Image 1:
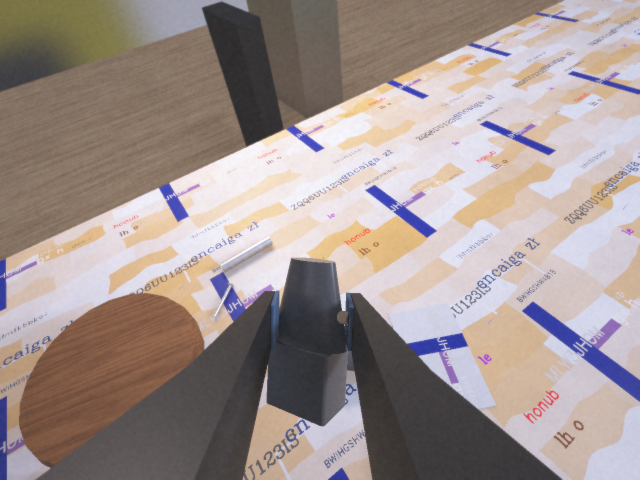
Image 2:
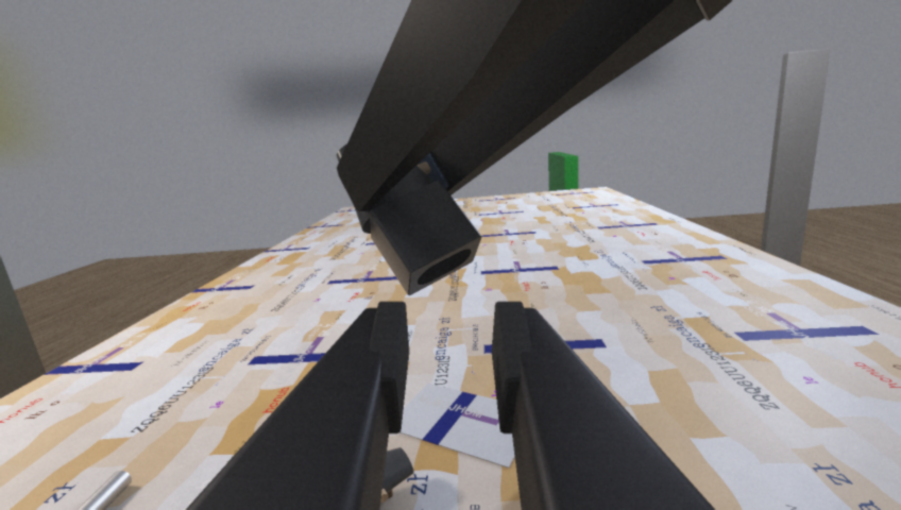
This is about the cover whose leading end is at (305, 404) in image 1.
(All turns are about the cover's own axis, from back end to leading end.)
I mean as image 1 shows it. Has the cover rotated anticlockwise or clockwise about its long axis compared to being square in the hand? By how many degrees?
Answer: 31.7° clockwise
